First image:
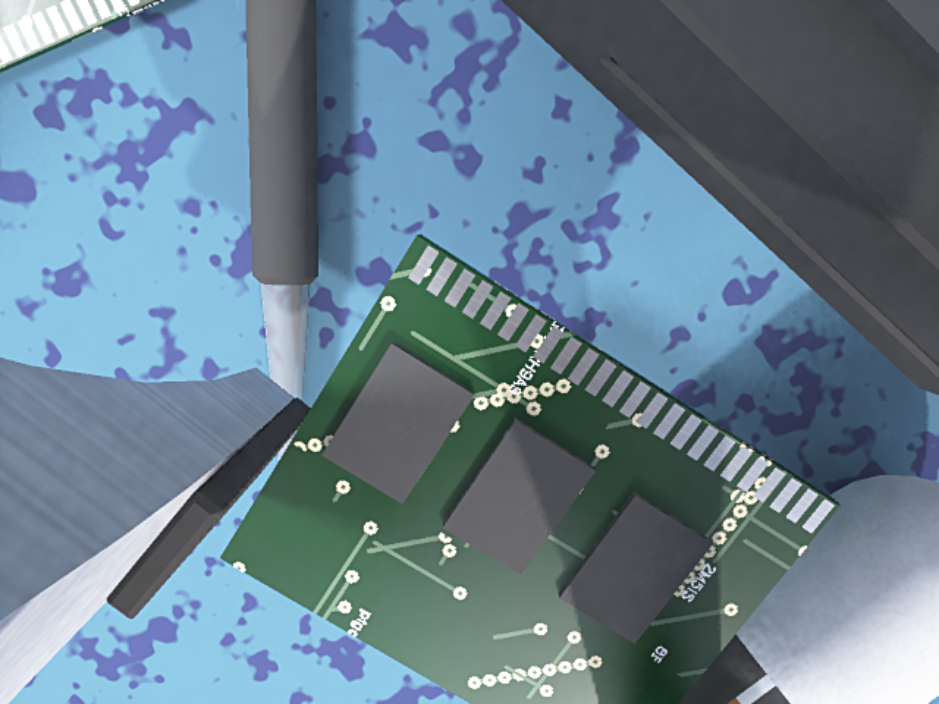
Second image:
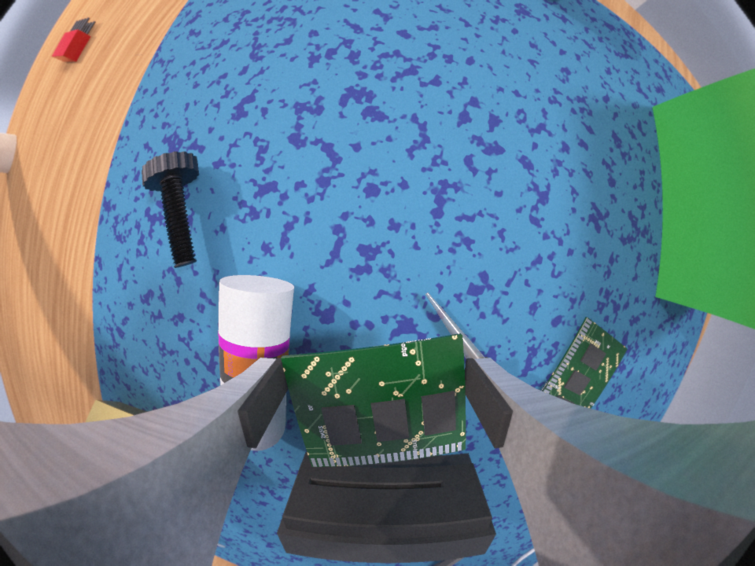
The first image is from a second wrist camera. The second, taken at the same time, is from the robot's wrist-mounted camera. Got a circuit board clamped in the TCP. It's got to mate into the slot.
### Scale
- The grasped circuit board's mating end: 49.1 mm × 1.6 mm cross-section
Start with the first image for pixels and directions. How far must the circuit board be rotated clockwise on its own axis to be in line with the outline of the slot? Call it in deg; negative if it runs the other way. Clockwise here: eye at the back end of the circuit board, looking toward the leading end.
2
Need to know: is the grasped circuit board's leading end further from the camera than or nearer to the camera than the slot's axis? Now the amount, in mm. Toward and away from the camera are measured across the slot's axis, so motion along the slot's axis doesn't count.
Nearer, 8 mm
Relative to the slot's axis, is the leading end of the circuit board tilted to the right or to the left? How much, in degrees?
Left, 6°
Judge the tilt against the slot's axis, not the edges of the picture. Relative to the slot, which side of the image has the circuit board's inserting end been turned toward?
Left
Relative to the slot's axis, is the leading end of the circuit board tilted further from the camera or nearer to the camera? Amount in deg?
Nearer, 6°
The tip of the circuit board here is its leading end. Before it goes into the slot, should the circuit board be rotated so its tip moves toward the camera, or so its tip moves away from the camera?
It should be rotated so its tip moves away from the camera.
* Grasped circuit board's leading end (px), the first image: [634, 371]
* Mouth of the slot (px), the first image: [784, 226]
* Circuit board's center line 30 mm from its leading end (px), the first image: [468, 604]
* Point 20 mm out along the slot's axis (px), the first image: [653, 371]
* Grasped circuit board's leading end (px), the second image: [388, 461]
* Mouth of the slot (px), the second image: [376, 485]
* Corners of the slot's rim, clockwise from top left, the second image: [311, 479], [441, 481], [442, 486], [310, 483]
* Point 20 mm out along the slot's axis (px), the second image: [376, 449]
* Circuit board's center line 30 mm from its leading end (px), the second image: [375, 380]
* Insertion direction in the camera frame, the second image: [0.00, 0.99, 0.16]
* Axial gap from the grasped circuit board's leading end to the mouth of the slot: 21 mm
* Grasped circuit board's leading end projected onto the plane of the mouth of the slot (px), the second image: [386, 499]
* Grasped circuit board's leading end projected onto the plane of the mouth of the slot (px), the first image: [789, 199]
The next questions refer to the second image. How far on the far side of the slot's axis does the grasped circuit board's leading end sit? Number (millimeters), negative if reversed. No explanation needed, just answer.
-7
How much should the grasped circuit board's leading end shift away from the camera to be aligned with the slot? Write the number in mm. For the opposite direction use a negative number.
7
